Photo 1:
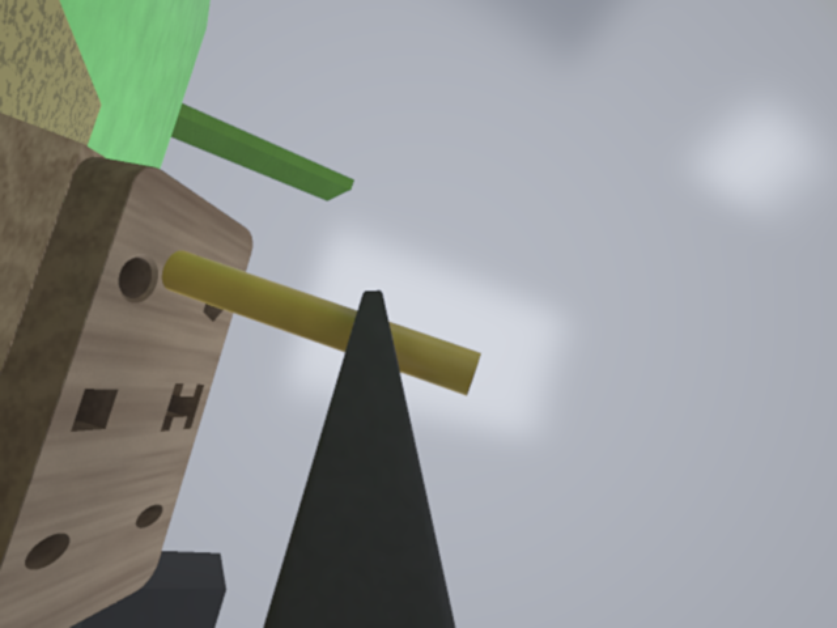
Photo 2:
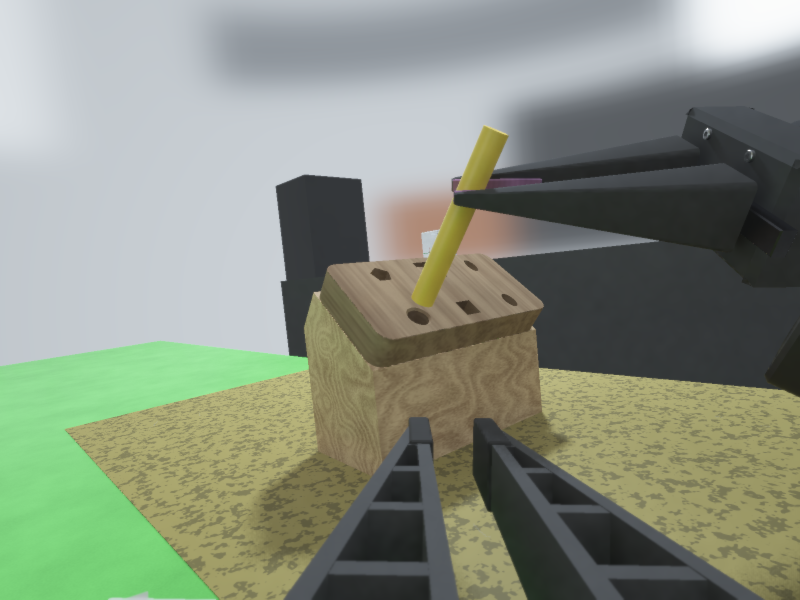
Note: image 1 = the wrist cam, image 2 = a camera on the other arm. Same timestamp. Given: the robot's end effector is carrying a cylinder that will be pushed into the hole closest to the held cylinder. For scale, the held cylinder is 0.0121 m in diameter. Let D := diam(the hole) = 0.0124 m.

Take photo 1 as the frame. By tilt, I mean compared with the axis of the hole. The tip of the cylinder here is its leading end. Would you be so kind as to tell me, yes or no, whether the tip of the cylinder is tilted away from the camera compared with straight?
No

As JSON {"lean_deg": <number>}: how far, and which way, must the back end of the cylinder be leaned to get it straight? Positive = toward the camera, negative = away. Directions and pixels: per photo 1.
{"lean_deg": 4.0}

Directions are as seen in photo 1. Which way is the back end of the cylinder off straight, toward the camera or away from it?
Away from the camera, by 4.0°.

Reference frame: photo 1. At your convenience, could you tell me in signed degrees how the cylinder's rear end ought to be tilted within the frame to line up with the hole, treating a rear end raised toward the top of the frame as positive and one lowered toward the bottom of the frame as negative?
+5.9°

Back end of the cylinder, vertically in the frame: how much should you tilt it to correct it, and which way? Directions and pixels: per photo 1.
5.9°, up

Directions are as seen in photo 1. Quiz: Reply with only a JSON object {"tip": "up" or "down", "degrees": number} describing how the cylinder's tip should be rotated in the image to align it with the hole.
{"tip": "down", "degrees": 5.9}

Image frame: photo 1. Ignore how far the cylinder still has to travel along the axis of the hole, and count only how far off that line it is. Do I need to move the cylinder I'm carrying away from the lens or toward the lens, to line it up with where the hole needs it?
I need to move it away from the lens.

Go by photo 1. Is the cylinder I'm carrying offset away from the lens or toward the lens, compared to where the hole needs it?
It's offset toward the lens.

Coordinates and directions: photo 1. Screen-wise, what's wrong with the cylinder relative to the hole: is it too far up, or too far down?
It's too far up on the screen.

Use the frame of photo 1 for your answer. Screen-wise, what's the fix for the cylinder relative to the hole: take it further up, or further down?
Take it further down on the screen.
